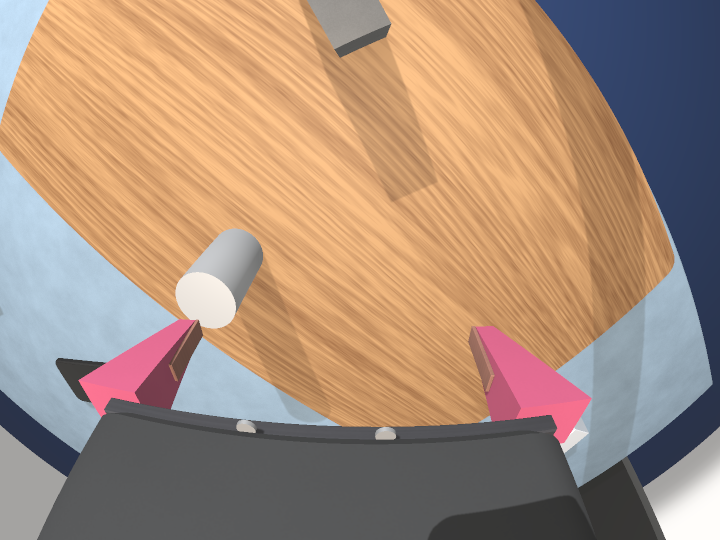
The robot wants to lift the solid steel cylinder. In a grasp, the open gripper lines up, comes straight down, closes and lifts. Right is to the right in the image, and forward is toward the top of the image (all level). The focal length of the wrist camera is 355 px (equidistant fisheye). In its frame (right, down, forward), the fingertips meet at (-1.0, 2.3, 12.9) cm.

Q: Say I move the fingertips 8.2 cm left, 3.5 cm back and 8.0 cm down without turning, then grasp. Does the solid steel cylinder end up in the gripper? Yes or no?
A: Yes

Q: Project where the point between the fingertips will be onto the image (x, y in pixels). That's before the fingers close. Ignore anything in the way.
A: (217, 294)

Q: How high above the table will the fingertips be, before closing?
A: 4.5 cm

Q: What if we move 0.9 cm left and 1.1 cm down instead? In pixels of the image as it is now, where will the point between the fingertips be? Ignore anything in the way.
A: (309, 316)

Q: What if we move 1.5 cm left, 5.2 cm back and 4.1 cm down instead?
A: (314, 359)
